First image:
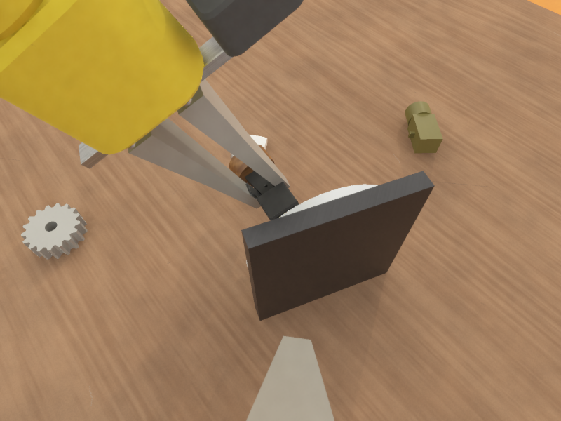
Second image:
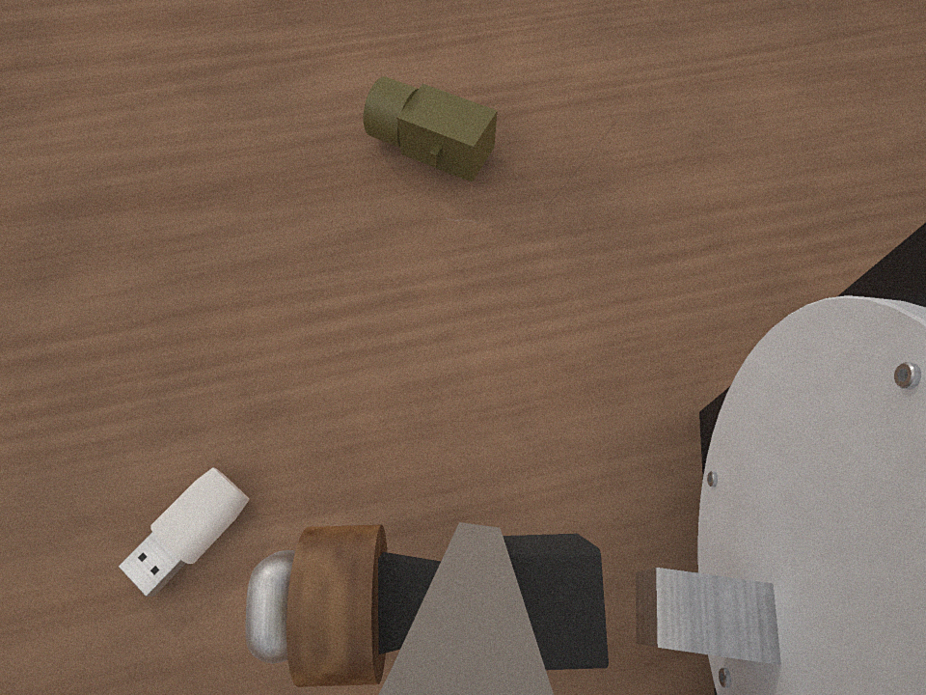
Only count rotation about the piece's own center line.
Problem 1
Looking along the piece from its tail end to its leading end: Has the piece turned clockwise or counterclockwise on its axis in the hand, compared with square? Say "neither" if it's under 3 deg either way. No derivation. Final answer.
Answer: Counterclockwise
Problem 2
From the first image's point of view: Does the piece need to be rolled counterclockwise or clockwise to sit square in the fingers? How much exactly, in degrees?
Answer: Counterclockwise, 14 deg
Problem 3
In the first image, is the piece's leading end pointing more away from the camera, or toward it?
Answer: Toward
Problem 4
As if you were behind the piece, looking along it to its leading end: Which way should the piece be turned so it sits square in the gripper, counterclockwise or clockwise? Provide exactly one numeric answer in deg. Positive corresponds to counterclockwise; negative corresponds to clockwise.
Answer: -14
